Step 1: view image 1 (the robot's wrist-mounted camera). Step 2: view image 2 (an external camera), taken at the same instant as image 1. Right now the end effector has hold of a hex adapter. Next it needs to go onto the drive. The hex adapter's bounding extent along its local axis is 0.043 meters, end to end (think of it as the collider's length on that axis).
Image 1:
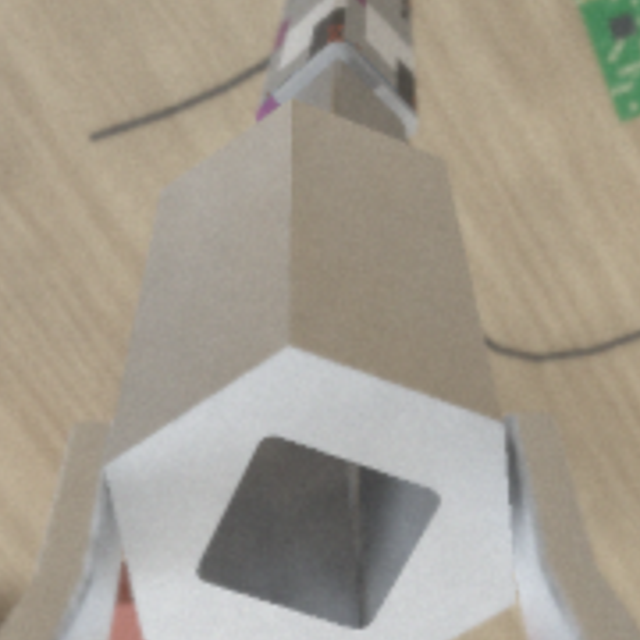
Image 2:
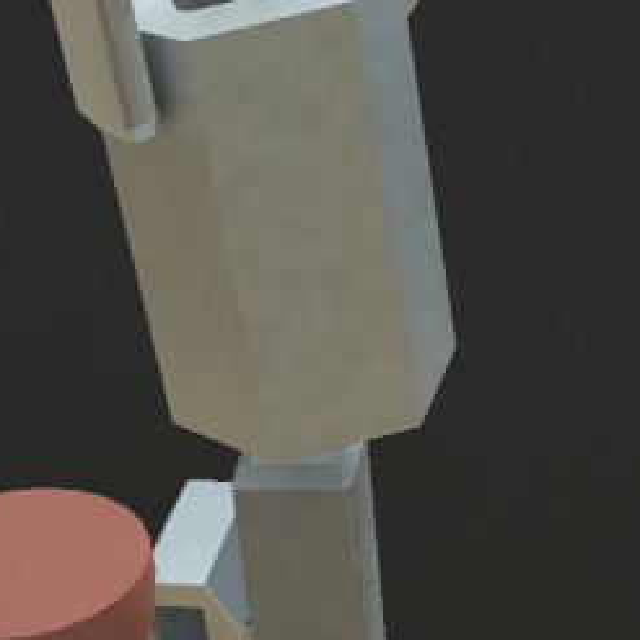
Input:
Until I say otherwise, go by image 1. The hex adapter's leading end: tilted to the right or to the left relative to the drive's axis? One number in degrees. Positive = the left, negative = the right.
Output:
3

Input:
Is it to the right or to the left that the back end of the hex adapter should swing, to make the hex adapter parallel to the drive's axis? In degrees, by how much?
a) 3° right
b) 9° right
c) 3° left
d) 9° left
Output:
c

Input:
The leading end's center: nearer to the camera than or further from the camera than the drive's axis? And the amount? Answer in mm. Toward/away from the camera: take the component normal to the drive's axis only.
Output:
Nearer, 3 mm

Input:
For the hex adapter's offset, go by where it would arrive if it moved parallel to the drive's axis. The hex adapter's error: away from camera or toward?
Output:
Toward the camera.

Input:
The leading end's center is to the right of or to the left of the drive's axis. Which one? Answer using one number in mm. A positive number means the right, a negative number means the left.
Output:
-1

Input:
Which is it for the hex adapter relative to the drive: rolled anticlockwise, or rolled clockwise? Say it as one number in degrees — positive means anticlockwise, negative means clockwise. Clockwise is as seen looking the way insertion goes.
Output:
23

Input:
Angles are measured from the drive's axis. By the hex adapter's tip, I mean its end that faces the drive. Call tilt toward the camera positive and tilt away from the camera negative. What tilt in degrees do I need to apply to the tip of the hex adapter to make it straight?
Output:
-3°

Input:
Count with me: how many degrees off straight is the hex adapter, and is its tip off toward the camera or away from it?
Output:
3 degrees, toward the camera.
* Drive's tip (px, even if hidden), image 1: (325, 244)
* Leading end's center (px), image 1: (312, 245)
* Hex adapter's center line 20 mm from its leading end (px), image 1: (314, 358)
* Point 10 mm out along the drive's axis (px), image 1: (320, 288)
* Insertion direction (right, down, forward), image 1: [0.02, -0.41, 0.91]
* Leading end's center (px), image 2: (316, 386)
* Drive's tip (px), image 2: (297, 441)
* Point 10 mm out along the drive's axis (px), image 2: (287, 356)
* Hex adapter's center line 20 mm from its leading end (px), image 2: (281, 206)
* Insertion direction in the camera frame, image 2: [0.05, 0.77, 0.64]
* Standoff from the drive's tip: 7 mm
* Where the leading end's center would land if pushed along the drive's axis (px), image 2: (323, 449)
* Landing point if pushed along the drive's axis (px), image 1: (315, 215)
